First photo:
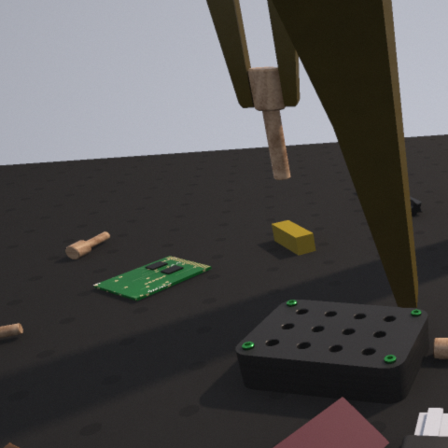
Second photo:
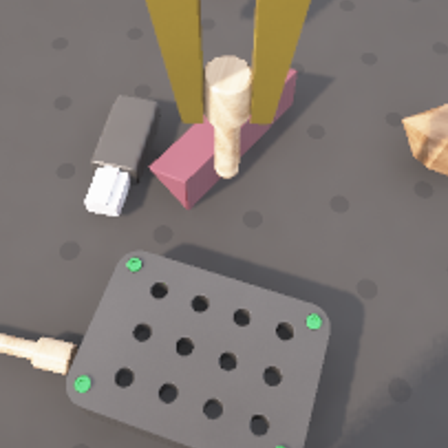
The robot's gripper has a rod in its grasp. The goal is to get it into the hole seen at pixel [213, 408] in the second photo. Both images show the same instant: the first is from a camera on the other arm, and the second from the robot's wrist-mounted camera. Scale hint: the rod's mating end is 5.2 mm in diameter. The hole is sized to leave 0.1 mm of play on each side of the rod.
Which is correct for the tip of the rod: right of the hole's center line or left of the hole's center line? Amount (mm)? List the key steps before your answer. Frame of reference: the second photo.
Lower end at [227, 168], hole at [213, 408]
Gap along the axis ≈ 69.6 mm
Pushed straight in, it lands at [226, 280]
Its miss has a component of 16.2 px right
Scale that way ≈ 3.35 px/mm
Offset = 16.2 / 3.35 = 4.8 mm
=> Right, 4.8 mm
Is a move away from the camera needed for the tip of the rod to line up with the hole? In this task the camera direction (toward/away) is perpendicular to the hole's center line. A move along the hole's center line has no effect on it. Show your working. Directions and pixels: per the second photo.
The second photo: lower end at [227, 168], hole at [213, 408]
The first photo: lower end at [282, 178], hole at [330, 313]
Let g be the gap along the axis, d the offset away from the second photo's camera, and s the offset to the right in the second photo
s ≈ 4.8 mm
In the second photo it looks 48.2 mm out along the axis: 0.17 g + 0.98 d - 0.07 s = 48.2
In the first photo it looks 45.5 mm out along the axis: 0.89 g - 0.45 d + 0.05 s = 45.5
Solving: g = 69.8 mm, d = 37.4 mm
=> No
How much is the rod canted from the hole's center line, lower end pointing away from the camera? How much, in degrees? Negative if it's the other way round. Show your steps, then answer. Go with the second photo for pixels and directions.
If it were straight, the rod would be seen about 31° from end-on
It's seen about 32° from end-on
Its upper end leans 32 - 31 = 1° away from the camera, so its lower end points toward the camera
=> -1
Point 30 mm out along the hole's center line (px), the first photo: [321, 250]
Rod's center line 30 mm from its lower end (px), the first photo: [265, 77]
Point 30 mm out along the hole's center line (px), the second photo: [211, 384]
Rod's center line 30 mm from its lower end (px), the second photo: [227, 82]
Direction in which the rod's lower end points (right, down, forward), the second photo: [-0.01, 0.58, 0.82]
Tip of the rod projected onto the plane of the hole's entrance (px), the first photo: [312, 359]
